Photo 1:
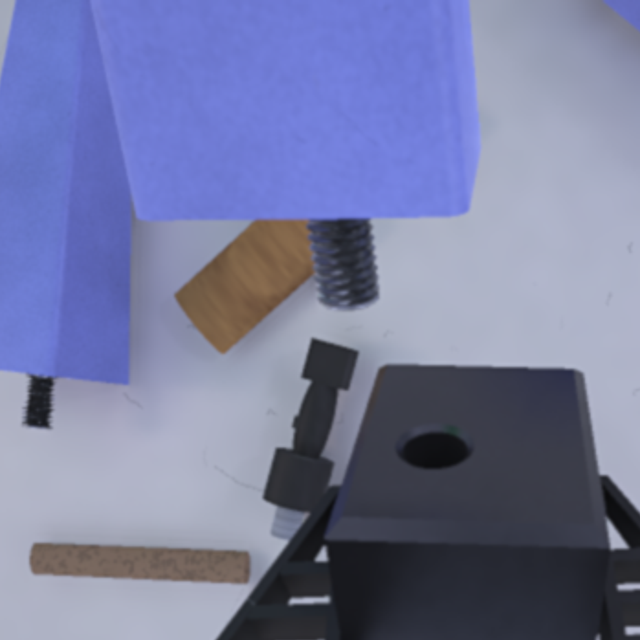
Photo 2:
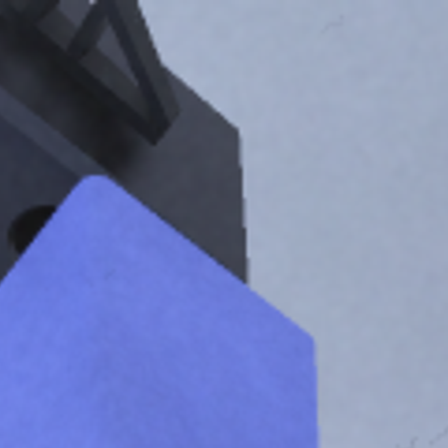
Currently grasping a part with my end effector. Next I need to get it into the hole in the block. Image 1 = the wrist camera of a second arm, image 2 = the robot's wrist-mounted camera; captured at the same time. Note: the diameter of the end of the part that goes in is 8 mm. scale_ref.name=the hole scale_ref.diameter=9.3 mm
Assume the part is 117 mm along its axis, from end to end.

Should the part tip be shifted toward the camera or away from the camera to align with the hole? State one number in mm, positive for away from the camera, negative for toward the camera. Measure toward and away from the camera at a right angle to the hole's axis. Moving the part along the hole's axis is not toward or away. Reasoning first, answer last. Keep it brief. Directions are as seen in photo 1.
Photo 1: tip at (349, 299), hole at (435, 445)
Photo 2: tip at (118, 292), hole at (48, 245)
Let g be the gap along the axis, d the offset away from photo 1's camera, and s the offset to the right in photo 1
s ≈ -9.7 mm
In photo 1 it looks 19.0 mm out along the axis: 0.81 g + 0.58 d + 0.04 s = 19.0
In photo 2 it looks 8.8 mm across the axis (right is positive): 0.93 d - 0.36 s = 8.8
Solving: g = 19.8 mm, d = 5.7 mm
Answer: -5.7

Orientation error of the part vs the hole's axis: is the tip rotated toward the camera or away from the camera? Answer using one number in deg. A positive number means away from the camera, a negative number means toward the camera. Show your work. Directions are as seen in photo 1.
Tip at (349, 299)
20 mm back along its center line: (326, 130)
If it were straight, that would be at (331, 131)
The difference has a component of 1.1 px away from the camera
At about 2.01 px/mm, that's 1.1 / 2.01 = 0.5 mm
Its tail end leans asin(0.5 / 20) = 1° that way, so its tip points toward the camera
Answer: -1

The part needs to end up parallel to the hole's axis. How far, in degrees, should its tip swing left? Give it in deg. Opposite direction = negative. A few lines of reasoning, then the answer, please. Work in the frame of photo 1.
Tip at (349, 299)
20 mm back along its center line: (326, 130)
If it were straight, that would be at (331, 131)
The difference has a component of 5.1 px left
At about 9.16 px/mm, that's 5.1 / 9.16 = 0.6 mm
Its tail end leans asin(0.6 / 20) = 2° that way, so its tip points right
Answer: +2

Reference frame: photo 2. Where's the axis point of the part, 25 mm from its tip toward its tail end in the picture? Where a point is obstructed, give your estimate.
(123, 421)

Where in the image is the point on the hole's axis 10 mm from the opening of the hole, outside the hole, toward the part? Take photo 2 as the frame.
(45, 289)

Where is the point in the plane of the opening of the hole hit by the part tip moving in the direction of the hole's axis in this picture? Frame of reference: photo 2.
(120, 203)

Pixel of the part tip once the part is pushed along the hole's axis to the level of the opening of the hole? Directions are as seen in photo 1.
(363, 428)
